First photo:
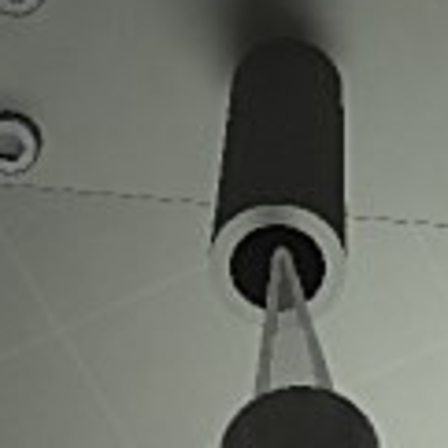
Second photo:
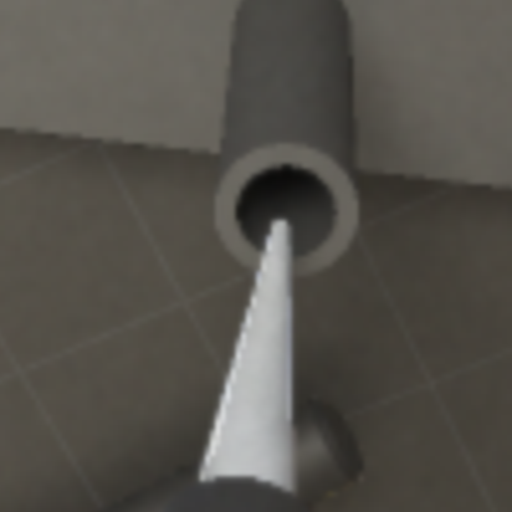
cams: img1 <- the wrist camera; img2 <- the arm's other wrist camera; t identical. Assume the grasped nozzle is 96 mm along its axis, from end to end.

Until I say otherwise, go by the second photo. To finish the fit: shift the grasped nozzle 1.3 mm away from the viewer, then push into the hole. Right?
Not yet. That move goes the wrong way. Swing the grasped nozzle's rear end 2.7 degrees to the right and 4.9 degrees toward the viewer, pivoting on its tip. Move the grasped nozzle 1.3 mm toward the viewer. Then guide it straight in.
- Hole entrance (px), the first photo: [277, 268]
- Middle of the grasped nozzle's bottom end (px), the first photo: [281, 255]
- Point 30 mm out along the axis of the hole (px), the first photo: [269, 422]
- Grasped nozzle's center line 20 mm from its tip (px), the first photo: [288, 333]
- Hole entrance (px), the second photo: [286, 212]
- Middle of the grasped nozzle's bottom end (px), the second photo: [281, 227]
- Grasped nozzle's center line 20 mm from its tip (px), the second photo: [265, 348]
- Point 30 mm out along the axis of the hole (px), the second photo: [281, 372]
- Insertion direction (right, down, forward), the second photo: [-0.02, -0.50, 0.86]
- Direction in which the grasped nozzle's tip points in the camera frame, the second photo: [0.03, -0.57, 0.82]
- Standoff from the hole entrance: 0.2 mm
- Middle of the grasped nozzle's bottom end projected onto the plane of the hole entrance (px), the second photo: [281, 226]
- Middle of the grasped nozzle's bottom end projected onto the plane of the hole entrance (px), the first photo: [281, 254]

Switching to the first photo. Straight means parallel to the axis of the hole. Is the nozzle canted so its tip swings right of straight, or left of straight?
Left
